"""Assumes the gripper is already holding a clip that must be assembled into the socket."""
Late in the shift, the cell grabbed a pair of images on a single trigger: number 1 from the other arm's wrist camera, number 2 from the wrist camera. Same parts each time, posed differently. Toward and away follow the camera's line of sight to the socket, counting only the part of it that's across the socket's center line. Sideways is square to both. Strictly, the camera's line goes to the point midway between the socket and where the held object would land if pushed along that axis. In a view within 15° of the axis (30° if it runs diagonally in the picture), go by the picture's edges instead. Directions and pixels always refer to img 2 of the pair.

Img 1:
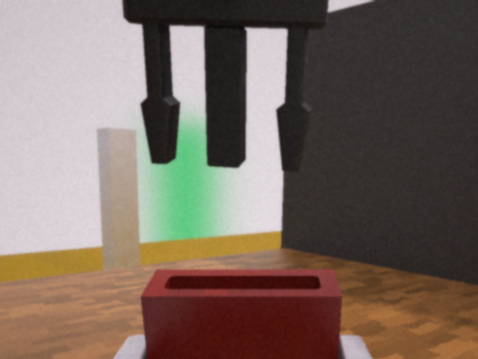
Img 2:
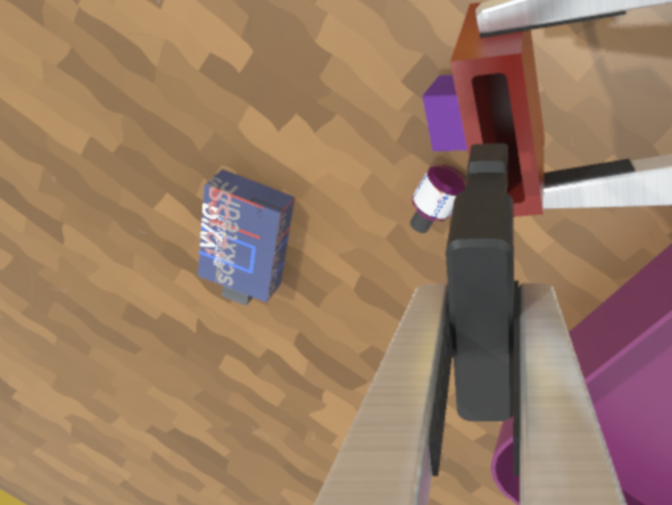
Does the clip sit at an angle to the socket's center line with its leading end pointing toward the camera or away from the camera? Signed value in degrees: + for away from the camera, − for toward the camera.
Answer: 2
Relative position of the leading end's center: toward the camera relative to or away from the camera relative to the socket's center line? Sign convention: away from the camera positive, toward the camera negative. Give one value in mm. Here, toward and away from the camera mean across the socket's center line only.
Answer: 3.3
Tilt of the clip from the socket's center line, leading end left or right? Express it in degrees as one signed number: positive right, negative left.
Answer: -2
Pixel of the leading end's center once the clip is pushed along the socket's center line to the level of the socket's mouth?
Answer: [498, 153]

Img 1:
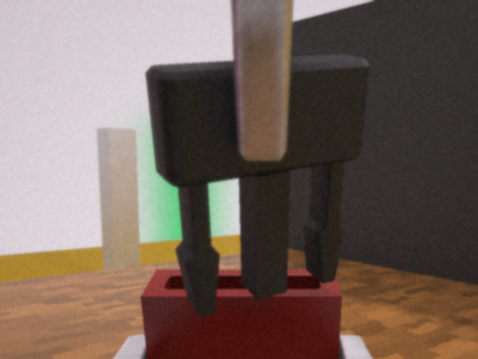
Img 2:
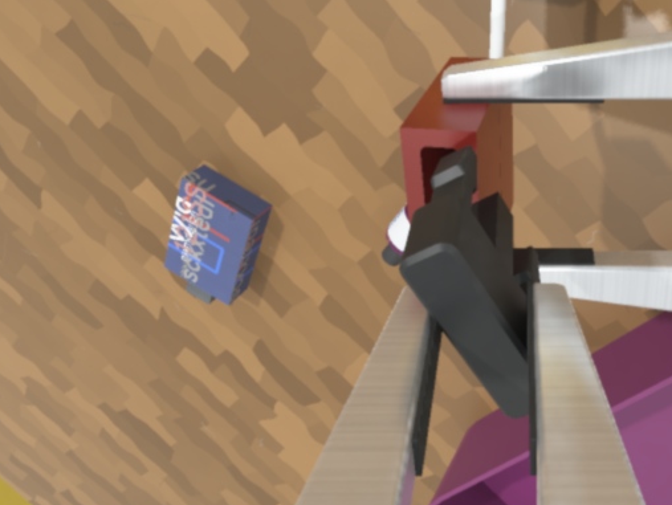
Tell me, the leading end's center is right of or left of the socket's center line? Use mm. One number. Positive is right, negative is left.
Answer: 9.3
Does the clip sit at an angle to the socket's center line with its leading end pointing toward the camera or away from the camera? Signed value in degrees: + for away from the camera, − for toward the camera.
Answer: 4
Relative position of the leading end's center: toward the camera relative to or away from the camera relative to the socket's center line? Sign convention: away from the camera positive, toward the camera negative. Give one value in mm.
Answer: -9.4
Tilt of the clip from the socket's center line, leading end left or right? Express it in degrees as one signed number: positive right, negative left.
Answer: -8
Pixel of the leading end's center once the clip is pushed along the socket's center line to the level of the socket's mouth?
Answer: [493, 203]

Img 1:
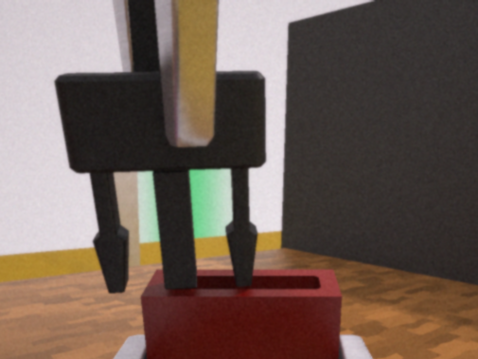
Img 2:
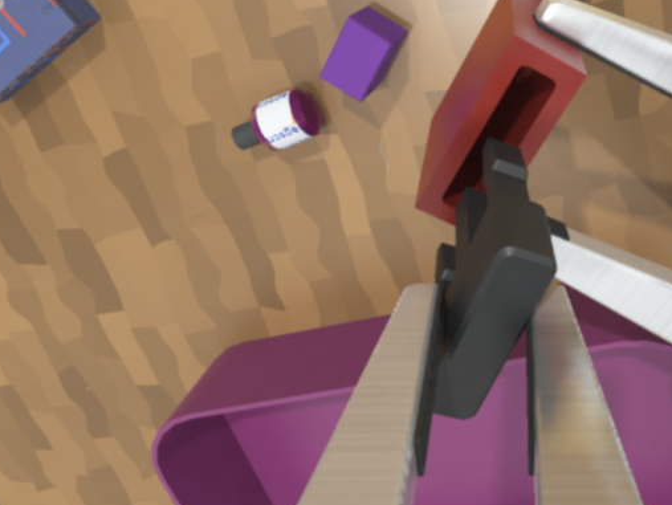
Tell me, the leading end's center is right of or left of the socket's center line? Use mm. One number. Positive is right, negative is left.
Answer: -4.0
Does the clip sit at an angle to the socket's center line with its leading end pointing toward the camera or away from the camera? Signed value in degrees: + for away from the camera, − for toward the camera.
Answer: -2
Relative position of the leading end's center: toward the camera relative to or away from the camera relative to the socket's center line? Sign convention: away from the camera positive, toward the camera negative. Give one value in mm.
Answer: 14.4
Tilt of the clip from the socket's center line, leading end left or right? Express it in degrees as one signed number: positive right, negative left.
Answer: -3
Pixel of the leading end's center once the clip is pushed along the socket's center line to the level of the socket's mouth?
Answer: [477, 201]
